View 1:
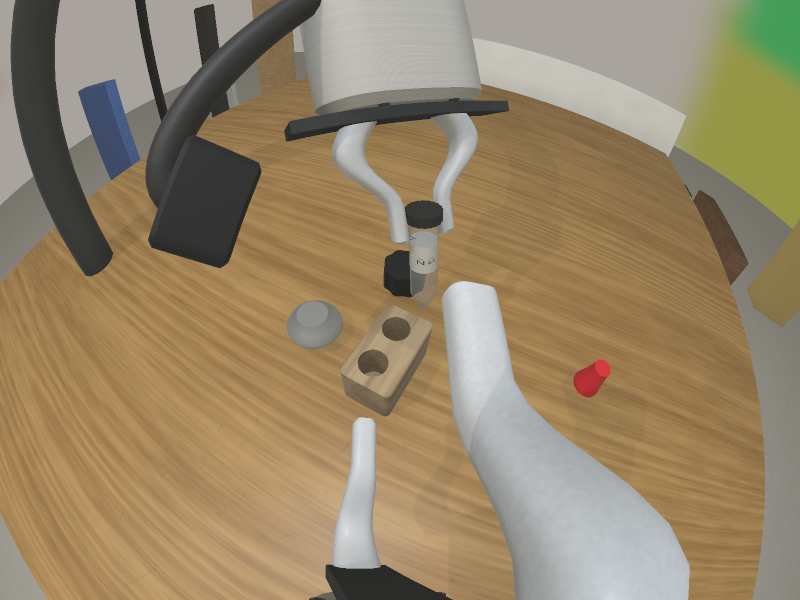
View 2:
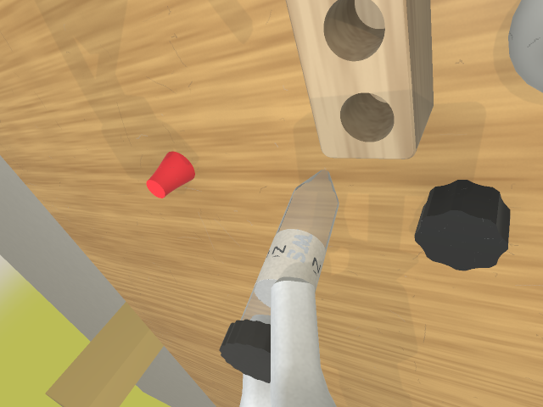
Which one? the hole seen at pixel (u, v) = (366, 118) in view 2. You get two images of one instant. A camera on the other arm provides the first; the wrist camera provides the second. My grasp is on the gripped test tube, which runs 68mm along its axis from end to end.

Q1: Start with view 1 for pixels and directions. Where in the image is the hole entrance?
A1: (396, 328)

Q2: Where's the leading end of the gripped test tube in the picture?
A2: (423, 307)

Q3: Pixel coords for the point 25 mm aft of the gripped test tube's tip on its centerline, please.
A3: (423, 276)

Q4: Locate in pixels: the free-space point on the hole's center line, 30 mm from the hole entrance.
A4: (399, 298)

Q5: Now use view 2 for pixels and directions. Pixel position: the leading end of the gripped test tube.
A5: (324, 174)

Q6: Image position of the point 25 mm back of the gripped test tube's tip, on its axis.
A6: (306, 226)

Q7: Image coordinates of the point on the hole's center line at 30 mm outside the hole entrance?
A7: (335, 169)

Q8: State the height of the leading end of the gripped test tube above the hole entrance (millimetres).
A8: 16.1

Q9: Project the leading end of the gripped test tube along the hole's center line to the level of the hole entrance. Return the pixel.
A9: (340, 148)

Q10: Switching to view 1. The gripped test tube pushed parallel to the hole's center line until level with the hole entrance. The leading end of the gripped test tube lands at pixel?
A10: (420, 322)

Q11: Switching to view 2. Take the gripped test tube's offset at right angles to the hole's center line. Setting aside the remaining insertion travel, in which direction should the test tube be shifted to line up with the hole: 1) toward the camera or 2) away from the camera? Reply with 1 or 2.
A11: 1

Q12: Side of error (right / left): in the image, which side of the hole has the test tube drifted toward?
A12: Left

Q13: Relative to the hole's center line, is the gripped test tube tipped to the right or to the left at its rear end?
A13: Right

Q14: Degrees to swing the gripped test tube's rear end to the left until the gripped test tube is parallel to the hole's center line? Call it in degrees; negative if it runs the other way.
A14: 9

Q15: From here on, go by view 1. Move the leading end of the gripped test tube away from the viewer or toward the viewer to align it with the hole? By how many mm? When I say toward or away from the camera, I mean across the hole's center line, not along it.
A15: 7.2 mm toward

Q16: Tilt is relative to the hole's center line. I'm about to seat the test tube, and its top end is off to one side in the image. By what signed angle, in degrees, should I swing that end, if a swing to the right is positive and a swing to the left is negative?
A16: 7°

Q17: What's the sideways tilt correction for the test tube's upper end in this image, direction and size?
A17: Right, 7°
